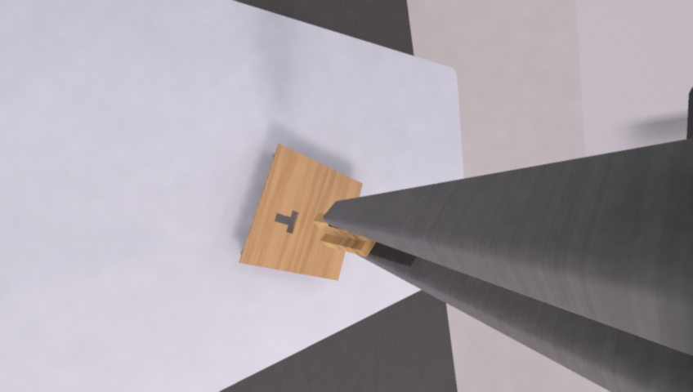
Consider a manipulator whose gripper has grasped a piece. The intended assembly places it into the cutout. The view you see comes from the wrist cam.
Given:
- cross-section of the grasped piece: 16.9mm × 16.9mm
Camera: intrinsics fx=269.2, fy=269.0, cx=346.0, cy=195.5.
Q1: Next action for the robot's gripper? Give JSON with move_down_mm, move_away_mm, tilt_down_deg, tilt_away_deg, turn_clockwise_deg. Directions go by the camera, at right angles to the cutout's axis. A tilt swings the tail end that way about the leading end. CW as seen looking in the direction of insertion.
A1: {"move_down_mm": -0.1, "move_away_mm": -1.3, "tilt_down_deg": 0, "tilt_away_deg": 0, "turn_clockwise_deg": -25}

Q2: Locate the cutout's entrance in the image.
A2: (285,220)

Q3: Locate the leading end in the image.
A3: (324,226)

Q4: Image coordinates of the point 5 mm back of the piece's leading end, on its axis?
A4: (329,226)

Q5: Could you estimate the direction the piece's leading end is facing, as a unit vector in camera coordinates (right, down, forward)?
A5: [-0.60, 0.01, 0.80]

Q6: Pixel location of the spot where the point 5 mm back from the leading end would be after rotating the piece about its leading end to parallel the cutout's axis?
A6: (329,226)

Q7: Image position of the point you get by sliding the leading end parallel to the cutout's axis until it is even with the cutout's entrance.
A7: (287,220)
